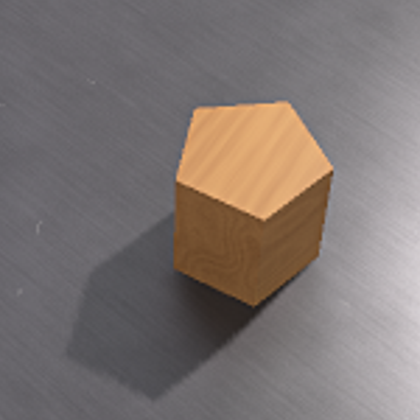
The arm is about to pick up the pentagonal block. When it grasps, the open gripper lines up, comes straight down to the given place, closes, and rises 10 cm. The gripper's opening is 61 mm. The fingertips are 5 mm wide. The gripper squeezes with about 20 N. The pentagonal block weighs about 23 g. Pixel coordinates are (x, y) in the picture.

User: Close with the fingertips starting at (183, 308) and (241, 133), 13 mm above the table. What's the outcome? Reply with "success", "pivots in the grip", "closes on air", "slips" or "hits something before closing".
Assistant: success
